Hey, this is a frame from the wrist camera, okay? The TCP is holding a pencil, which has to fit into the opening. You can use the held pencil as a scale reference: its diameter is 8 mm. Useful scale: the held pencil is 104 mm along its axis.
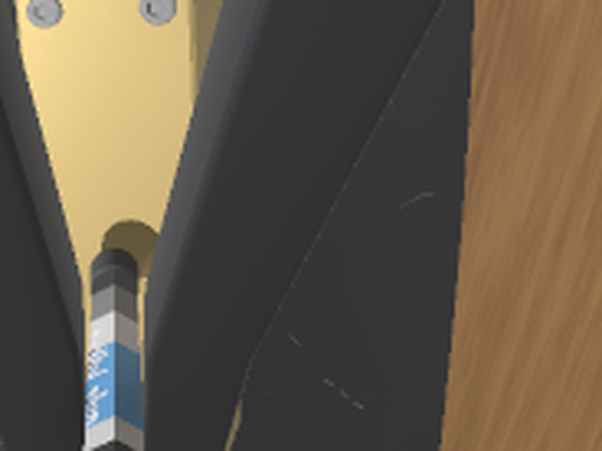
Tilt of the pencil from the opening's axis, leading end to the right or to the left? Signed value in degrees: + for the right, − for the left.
-15
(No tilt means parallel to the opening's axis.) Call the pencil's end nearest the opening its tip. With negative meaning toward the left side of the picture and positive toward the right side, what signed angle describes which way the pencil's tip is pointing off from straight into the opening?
-15°
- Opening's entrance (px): (132, 249)
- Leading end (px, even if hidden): (114, 268)
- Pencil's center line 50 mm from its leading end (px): (113, 400)
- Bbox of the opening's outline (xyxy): [101, 219, 164, 279]
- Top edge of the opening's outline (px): (133, 219)
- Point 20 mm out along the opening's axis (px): (101, 289)
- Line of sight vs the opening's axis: 24 deg
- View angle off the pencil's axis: 20 deg
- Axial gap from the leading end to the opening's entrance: 12 mm
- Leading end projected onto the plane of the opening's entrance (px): (131, 246)
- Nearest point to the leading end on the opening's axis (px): (115, 272)
